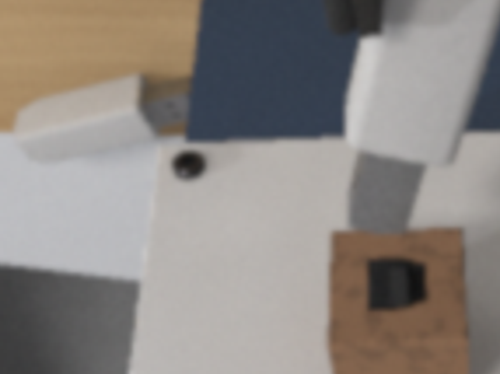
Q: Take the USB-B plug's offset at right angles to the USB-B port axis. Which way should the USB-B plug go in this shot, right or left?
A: It should go right.
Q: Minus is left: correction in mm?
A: 2 mm
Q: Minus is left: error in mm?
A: -2 mm
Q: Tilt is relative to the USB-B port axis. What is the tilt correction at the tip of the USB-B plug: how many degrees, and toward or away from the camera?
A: 12° away from the camera
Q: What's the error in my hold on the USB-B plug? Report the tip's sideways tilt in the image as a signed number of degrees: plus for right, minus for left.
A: -18°
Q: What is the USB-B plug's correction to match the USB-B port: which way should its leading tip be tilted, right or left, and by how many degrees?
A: Right, 18 degrees
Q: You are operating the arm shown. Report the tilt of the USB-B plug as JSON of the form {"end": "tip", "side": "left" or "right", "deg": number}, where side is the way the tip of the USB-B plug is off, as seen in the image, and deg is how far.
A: {"end": "tip", "side": "left", "deg": 18}
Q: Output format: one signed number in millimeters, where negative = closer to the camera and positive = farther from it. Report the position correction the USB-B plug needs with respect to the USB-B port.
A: -3
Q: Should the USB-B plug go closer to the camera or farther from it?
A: Closer
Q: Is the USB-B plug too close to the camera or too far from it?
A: Too far
